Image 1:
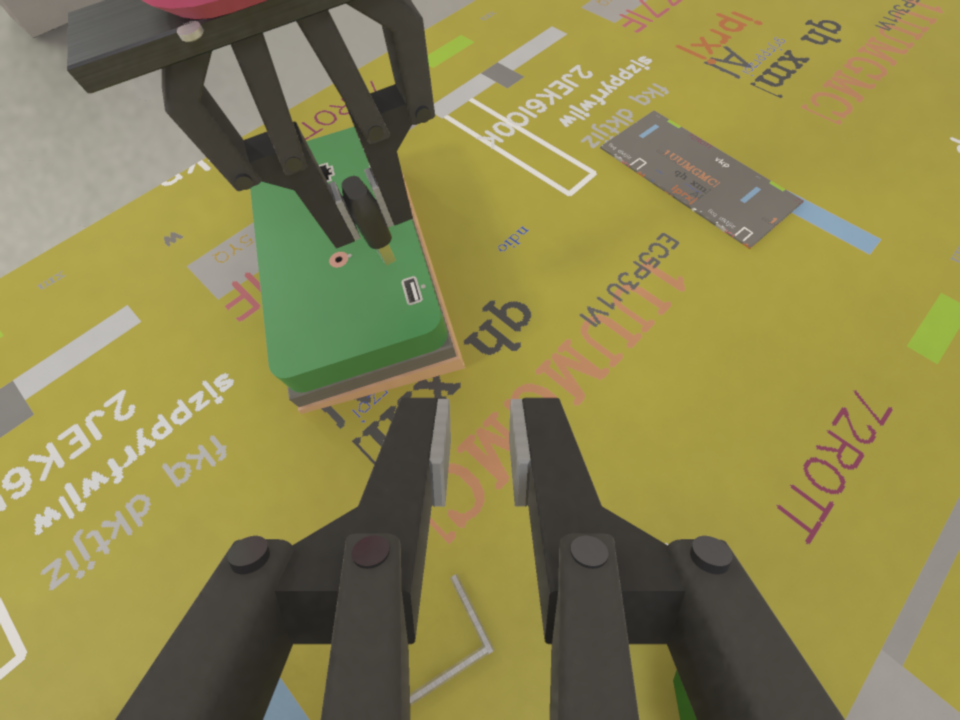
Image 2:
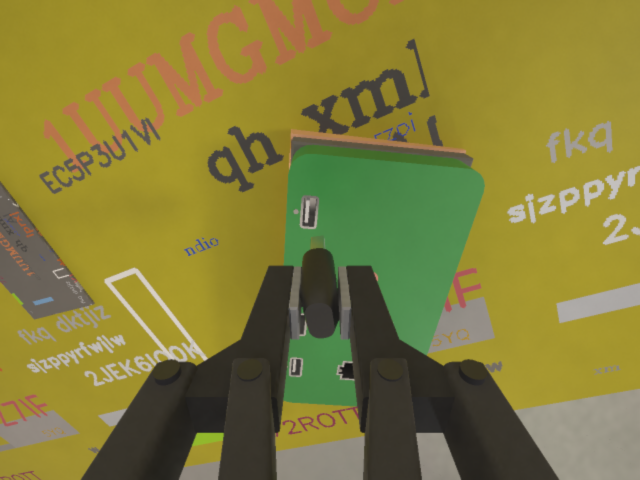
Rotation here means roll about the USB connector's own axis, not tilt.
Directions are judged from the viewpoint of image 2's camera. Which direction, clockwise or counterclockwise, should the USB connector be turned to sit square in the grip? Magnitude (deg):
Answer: clockwise, 8 degrees
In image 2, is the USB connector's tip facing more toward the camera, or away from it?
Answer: away
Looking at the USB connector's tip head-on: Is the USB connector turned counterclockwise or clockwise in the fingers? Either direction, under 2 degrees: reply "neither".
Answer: clockwise
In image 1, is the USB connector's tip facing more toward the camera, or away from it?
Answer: away
